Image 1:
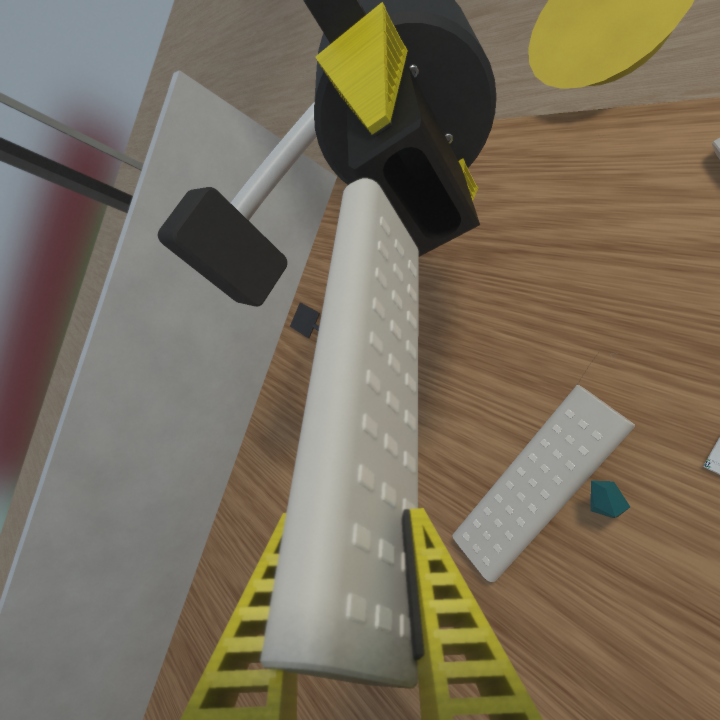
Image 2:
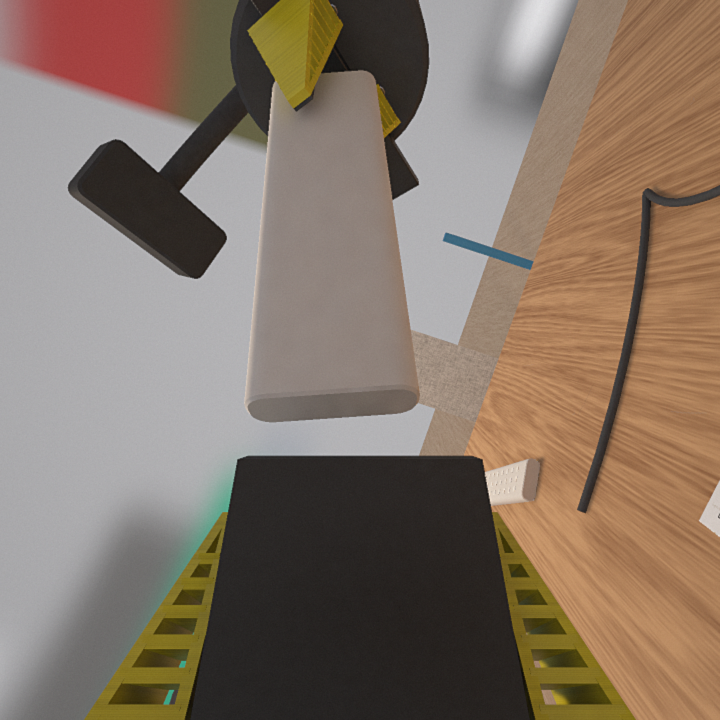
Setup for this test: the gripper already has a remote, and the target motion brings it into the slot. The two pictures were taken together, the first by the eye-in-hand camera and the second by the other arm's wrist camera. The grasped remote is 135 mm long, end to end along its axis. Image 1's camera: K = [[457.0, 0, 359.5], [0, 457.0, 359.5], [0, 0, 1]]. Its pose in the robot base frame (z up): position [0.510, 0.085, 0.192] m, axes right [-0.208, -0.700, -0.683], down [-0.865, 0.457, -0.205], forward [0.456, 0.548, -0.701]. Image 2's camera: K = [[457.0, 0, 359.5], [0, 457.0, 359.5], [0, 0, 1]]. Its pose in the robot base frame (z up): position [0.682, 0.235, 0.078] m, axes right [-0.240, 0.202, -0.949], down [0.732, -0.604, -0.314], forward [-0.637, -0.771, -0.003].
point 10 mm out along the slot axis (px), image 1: [427, 213]
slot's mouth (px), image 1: [424, 197]
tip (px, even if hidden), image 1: [382, 225]
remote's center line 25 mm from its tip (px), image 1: [378, 271]
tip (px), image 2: [332, 406]
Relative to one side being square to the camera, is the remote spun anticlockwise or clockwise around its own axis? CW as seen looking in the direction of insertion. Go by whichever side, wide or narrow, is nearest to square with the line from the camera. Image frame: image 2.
clockwise
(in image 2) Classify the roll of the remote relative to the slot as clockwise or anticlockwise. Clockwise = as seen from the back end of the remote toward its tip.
clockwise
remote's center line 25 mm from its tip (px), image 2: [330, 318]
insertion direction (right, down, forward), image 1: [-0.03, -0.79, 0.61]
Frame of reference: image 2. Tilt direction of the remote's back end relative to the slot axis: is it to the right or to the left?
left
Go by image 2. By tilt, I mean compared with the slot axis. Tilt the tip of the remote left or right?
Left
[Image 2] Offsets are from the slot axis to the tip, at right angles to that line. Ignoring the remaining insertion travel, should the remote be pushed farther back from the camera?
Yes.
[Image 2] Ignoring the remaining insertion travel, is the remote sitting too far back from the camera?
No.
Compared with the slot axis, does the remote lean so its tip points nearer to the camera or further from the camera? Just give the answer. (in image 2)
further
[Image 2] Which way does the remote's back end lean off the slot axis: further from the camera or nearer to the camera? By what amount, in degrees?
nearer, 6°
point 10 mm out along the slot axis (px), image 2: [360, 445]
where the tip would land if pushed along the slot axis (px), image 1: [380, 205]
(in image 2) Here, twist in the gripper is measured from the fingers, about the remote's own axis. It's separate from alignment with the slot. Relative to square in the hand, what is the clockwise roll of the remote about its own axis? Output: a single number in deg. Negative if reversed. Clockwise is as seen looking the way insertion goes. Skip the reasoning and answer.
-31
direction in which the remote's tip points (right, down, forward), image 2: [0.05, 0.84, -0.53]
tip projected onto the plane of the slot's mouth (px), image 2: [330, 455]
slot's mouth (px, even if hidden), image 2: [360, 484]
